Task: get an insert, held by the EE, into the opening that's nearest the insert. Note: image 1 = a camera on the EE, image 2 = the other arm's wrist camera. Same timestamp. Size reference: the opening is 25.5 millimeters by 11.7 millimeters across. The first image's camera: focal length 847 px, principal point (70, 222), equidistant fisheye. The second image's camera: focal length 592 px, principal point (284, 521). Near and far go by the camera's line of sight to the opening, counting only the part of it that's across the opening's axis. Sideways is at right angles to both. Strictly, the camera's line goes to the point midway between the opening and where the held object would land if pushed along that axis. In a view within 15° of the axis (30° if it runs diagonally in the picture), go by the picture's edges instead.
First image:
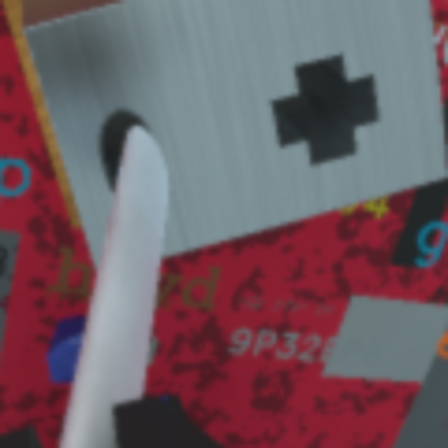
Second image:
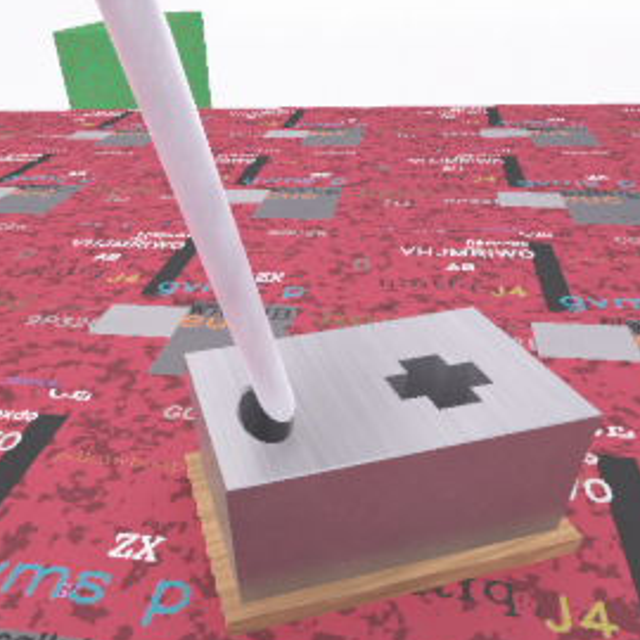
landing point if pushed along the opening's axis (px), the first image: (144, 160)
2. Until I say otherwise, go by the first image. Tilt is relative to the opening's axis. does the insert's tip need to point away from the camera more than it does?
yes
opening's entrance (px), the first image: (131, 163)
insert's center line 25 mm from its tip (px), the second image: (242, 309)
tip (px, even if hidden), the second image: (274, 394)
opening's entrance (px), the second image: (263, 411)
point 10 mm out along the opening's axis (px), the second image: (260, 376)
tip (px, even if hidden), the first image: (147, 167)
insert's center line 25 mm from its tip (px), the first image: (136, 233)
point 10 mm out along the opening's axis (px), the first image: (137, 180)
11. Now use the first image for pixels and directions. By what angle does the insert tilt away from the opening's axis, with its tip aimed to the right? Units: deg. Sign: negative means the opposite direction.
+15.9
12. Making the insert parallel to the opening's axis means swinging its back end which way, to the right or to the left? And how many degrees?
15.9° right
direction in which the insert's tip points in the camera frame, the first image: [0.16, -0.59, 0.79]
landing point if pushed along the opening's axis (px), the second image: (275, 409)
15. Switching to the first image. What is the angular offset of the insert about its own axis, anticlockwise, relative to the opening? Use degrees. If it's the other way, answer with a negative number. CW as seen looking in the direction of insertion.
+0.7
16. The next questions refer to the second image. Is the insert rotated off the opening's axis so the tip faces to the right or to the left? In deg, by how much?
13.4° right
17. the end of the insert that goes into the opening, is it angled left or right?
right
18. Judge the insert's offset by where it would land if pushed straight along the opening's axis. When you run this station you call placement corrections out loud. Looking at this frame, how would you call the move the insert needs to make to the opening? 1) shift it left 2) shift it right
1
